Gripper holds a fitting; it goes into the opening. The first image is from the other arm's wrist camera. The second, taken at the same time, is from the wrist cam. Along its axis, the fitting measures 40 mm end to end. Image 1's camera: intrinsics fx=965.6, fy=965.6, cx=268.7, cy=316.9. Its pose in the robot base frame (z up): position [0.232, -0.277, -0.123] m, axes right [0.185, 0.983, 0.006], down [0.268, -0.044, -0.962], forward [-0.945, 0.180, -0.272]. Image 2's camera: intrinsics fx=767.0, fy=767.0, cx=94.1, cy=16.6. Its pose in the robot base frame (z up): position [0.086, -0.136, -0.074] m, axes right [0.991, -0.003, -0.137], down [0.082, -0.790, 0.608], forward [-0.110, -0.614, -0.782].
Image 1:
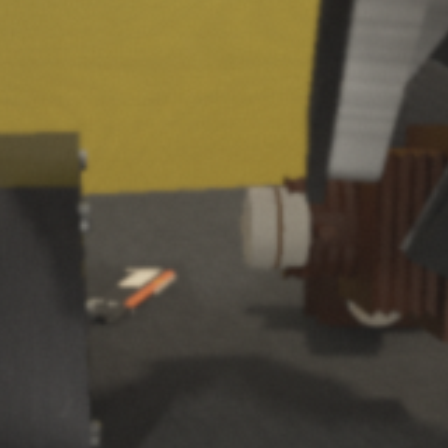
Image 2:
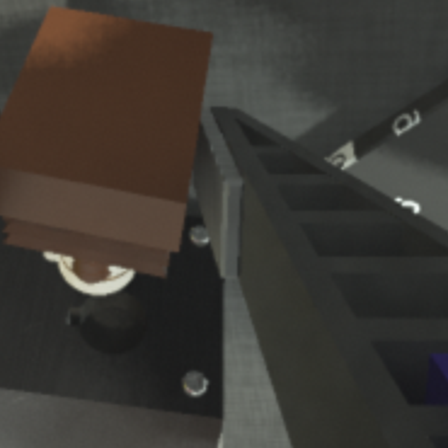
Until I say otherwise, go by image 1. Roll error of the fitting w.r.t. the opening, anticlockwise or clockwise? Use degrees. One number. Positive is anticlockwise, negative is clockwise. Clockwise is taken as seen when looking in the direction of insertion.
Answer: -5
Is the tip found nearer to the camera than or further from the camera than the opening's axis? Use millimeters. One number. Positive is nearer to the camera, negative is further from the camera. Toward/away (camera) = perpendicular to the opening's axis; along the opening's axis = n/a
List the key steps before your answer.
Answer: Image 1: tip at (247, 228), opening at (83, 267)
Image 2: tip at (97, 261), opening at (112, 321)
Let g be the gap along the axis, d the offset away from image 1's camera, and s the offset downward in image 1
s ≈ -5.5 mm
In image 1 it looks 27.1 mm out along the axis: 1.0 g + 0.01 d = 27.1
In image 2 it looks -2.8 mm across the axis (right is positive): -0.95 d + 0.3 s = -2.8
Solving: g = 27.1 mm, d = 1.2 mm
Final answer: -1.2
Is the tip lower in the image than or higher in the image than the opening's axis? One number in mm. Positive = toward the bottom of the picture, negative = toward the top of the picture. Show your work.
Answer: Tip at (247, 228), opening at (83, 267)
Gap along the axis ≈ 27.1 mm
Pushed straight in, it lands at (82, 233)
Its miss has a component of 34.3 px toward the top of the picture
Scale that way ≈ 6.2 px/mm
Offset = 34.3 / 6.2 = 5.5 mm
Final answer: -5.5
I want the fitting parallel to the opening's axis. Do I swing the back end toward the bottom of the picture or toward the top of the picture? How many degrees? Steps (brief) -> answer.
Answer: Tip at (247, 228)
20 mm back along its center line: (364, 228)
If it were straight, that would be at (363, 225)
The difference has a component of 2.9 px toward the bottom of the picture
At about 5.89 px/mm, that's 2.9 / 5.89 = 0.5 mm
Its back end leans asin(0.5 / 20) = 1° that way, so its tip points toward the top of the picture
Final answer: Up, 1°
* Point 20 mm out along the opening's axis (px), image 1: (207, 263)
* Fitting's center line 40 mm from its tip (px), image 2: (108, 91)
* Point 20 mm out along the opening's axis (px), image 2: (113, 261)
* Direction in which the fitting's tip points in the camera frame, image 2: [-0.04, 0.80, 0.60]
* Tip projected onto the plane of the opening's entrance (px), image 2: (97, 343)
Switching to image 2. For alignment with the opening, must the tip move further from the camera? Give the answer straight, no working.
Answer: Yes
